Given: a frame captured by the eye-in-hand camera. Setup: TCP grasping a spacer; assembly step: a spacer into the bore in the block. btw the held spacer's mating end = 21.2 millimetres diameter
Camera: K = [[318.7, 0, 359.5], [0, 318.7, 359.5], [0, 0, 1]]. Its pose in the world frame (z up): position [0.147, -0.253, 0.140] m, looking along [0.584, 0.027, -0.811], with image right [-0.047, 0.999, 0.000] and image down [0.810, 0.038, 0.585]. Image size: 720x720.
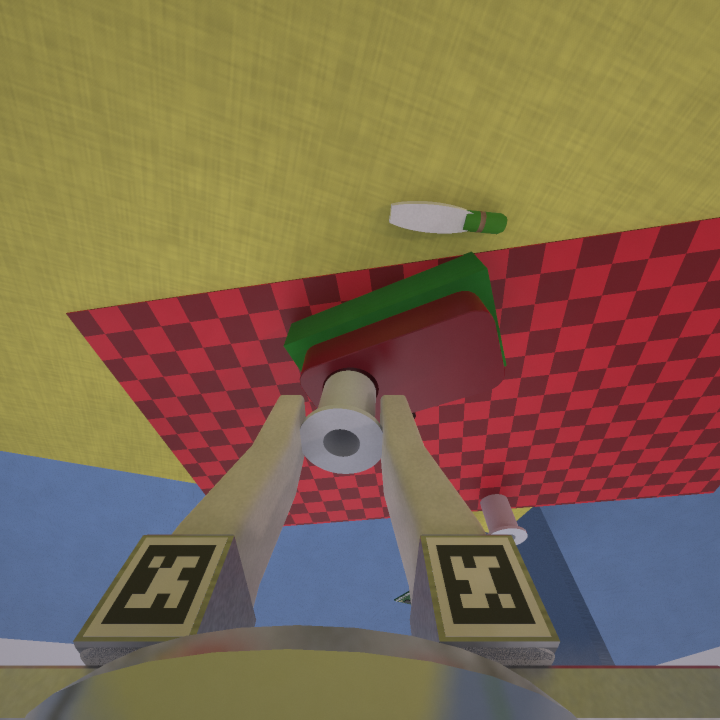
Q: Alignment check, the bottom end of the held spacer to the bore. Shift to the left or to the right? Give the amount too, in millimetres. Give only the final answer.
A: Right, 0.3 mm

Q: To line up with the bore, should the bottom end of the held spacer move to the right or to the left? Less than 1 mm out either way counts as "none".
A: none

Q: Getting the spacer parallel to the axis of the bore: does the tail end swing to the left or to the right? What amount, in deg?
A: Right, 4°

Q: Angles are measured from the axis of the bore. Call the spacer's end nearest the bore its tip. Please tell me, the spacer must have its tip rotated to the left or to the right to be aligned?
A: To the left.

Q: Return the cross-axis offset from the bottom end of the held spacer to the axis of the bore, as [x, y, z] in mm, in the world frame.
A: [3.5, 0.3, 0.0]

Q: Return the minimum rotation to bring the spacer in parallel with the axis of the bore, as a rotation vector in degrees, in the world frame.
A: [-4, 6, 0]

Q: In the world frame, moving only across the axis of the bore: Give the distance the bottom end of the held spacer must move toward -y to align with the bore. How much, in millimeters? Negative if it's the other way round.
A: -0.3

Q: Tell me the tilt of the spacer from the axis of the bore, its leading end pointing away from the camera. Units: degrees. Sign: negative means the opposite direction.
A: 6

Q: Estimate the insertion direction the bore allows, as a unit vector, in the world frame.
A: [0.00, 0.00, -1.00]

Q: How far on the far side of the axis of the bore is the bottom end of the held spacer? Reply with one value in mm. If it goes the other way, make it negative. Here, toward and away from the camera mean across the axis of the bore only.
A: -3.5

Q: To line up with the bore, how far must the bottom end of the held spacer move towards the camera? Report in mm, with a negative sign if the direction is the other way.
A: -3.5

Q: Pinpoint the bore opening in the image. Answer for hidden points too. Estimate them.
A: (350, 390)

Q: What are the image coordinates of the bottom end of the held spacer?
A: (349, 393)

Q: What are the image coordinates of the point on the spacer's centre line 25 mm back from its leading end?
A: (342, 436)

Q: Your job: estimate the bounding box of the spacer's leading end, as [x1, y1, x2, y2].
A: [323, 370, 376, 413]

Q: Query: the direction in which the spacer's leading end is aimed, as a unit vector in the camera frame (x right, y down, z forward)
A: [0.07, -0.49, 0.87]

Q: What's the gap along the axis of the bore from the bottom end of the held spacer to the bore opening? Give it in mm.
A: 5.9 mm

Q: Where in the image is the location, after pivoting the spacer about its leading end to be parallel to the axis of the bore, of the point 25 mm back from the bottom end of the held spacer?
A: (347, 442)

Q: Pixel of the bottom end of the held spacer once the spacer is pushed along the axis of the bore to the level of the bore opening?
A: (350, 383)
